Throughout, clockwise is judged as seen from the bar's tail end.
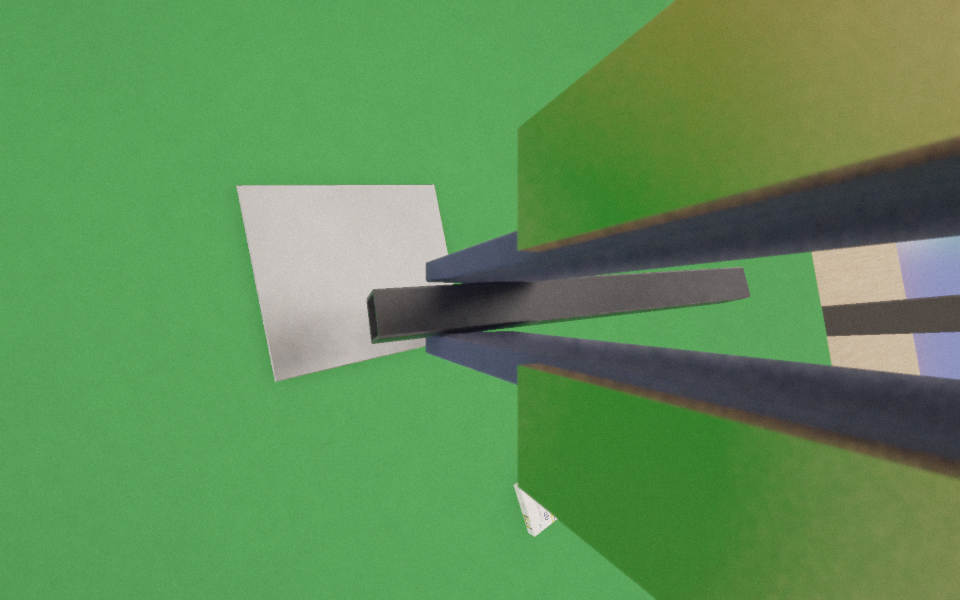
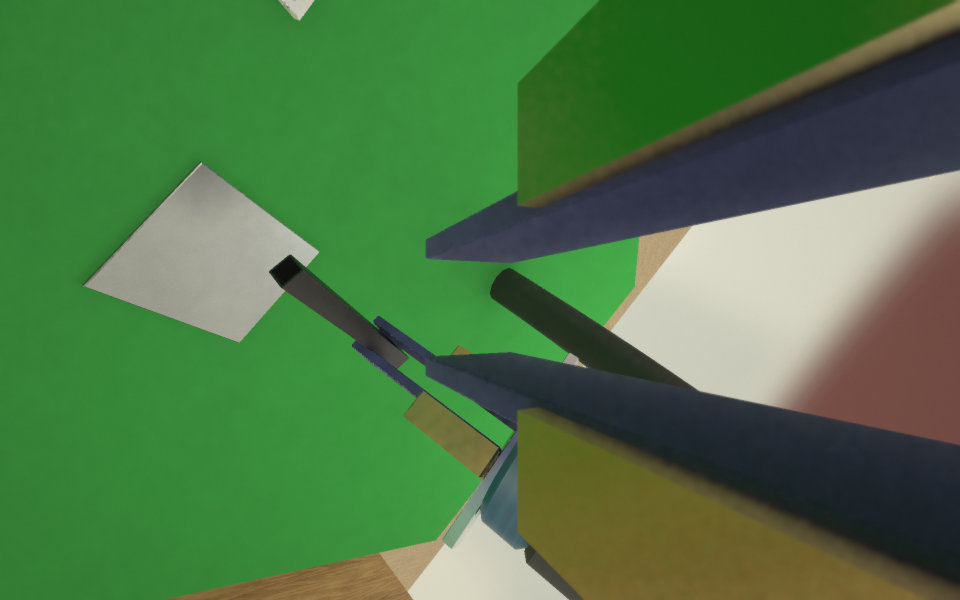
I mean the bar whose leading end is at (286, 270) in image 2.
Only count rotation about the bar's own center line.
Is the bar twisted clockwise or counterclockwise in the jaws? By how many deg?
counterclockwise, 11°

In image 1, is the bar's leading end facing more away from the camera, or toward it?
away
